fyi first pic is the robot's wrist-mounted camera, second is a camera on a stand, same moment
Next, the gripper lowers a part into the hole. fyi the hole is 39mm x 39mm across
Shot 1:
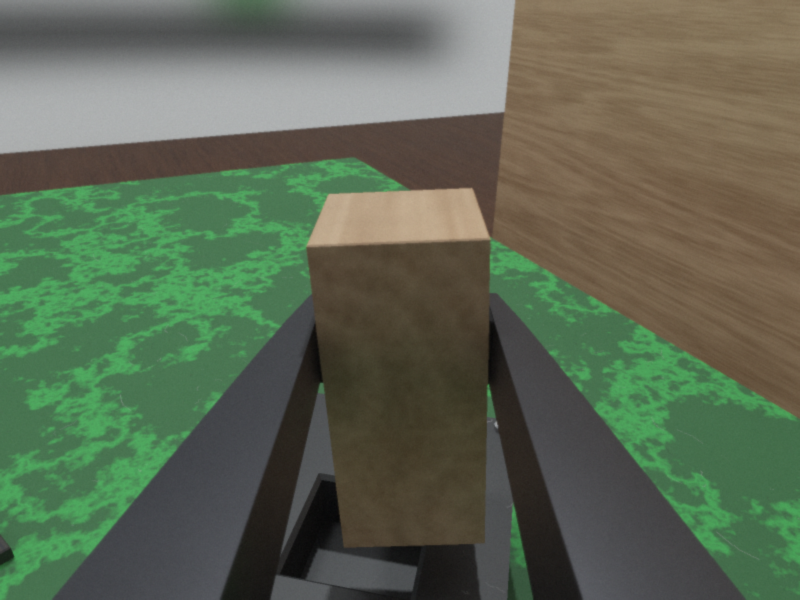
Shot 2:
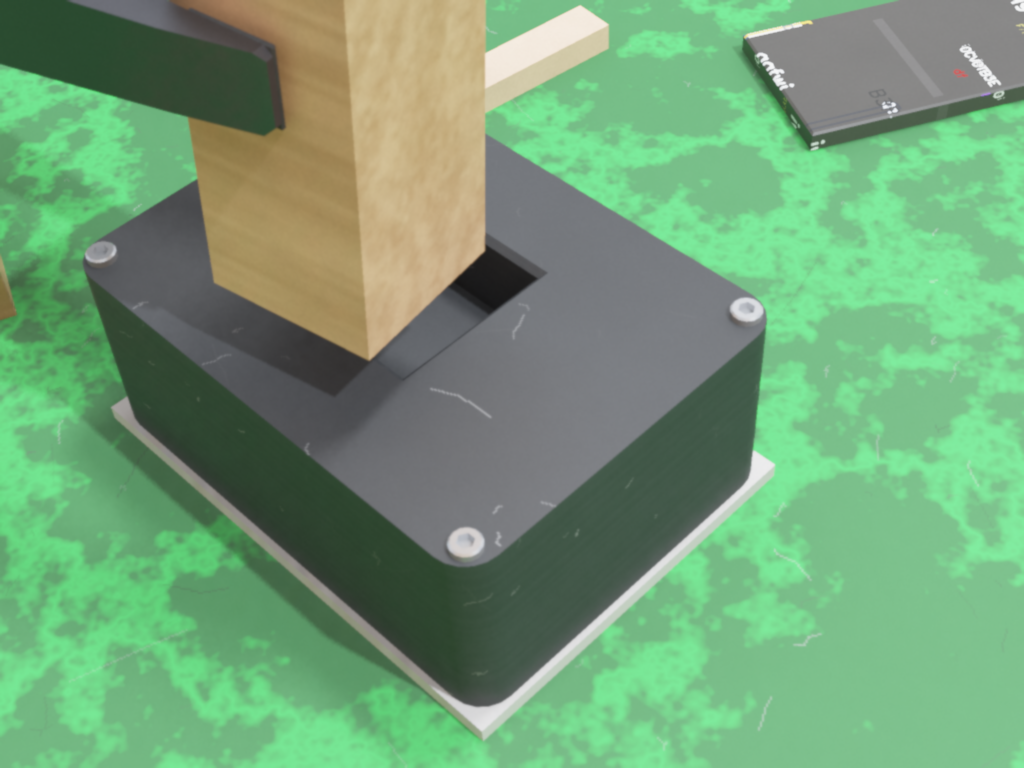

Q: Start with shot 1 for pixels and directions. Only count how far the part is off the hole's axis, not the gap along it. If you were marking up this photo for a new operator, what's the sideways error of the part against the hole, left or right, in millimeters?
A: Right, 16 mm
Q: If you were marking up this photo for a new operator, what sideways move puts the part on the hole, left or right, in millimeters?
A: Left, 16 mm
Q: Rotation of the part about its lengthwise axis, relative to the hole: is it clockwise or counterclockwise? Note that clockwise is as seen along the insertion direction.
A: counterclockwise
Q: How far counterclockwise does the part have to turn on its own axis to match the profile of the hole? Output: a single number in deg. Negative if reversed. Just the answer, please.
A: -11.1
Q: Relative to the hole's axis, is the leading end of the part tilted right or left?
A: right
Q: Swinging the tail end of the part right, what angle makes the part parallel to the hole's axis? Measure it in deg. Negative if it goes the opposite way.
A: 3.8
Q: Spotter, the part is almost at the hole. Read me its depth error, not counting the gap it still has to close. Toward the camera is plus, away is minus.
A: +1 mm
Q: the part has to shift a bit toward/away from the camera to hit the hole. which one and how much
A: away, 1 mm
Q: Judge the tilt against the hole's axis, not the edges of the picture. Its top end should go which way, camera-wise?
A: Toward the camera.
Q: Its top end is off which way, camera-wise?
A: Away from the camera.
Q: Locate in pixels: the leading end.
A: (413, 495)
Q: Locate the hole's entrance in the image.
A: (361, 530)
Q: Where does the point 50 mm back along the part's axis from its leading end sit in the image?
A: (406, 352)
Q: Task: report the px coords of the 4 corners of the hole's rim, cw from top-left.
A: (321, 476), (432, 494), (410, 596), (278, 570)
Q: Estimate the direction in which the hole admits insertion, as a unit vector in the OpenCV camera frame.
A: [-0.02, 0.88, 0.47]
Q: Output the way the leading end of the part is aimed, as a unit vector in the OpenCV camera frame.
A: [0.04, 0.89, 0.45]
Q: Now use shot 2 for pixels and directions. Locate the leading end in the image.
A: (351, 267)
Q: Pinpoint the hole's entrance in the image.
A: (408, 277)
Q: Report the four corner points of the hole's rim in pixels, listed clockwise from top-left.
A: (279, 282), (413, 192), (537, 273), (402, 373)
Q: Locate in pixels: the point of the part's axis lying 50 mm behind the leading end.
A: (334, 55)
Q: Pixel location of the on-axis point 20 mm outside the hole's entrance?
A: (398, 207)
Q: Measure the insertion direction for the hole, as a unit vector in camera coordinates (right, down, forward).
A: [0.05, 0.67, 0.74]
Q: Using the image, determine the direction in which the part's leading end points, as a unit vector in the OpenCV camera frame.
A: [-0.01, 0.70, 0.72]
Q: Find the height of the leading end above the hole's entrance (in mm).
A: 16 mm
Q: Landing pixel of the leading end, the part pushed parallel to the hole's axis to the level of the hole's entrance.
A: (360, 323)
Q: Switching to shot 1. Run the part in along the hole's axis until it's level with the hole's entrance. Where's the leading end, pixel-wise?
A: (412, 532)
